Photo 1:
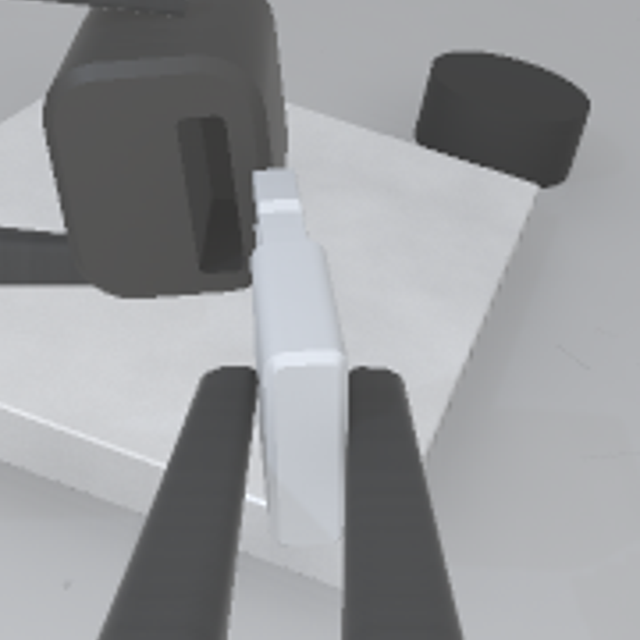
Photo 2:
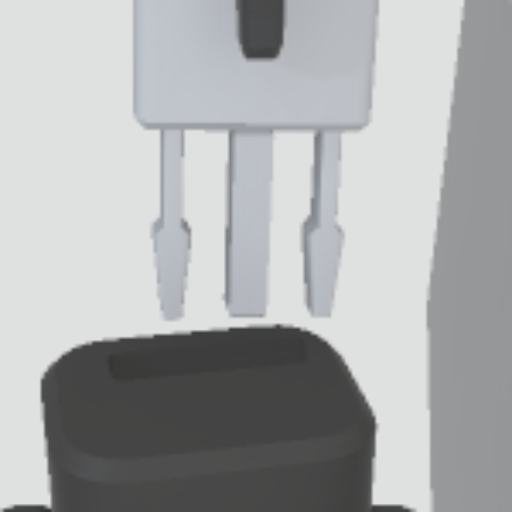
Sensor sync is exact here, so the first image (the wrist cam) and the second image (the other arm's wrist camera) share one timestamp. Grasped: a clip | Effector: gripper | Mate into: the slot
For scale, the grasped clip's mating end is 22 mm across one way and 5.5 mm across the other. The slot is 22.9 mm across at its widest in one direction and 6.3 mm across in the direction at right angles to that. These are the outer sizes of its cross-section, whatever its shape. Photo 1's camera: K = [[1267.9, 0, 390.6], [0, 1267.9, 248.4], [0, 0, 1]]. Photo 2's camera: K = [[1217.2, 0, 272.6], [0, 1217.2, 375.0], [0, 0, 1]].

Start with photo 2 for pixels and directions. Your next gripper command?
Tilt the clip's rear end 6.4 deg toward the camera, pivoting on its tip. Roll it 4.7 deg counterclockwise, as seen from its rear end. Move the clip 4.0 mm left and 8.8 mm toward the camera. Then slide it straight in.

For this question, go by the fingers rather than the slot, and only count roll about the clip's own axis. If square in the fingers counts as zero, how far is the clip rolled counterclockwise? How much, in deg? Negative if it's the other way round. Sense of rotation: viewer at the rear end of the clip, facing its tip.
-0.1
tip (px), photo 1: (275, 235)
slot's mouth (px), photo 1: (212, 197)
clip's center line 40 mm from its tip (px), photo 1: (304, 428)
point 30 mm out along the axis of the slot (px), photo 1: (190, 319)
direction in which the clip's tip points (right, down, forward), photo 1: [-0.15, -0.52, 0.84]
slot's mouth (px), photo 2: (210, 357)
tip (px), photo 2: (245, 310)
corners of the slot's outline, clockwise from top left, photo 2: (106, 354), (301, 335), (315, 361), (112, 381)
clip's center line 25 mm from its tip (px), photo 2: (252, 98)
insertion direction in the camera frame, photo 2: [-0.01, 0.87, 0.50]
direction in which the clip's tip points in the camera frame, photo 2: [-0.04, 0.92, 0.40]
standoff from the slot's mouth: 1.5 mm
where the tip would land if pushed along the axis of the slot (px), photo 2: (244, 322)
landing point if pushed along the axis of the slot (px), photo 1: (276, 230)

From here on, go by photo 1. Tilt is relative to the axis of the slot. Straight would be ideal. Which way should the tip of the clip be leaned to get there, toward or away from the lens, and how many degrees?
Away from the lens, 1.5°

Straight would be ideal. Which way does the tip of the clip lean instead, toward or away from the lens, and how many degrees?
Toward the lens, 1.5°
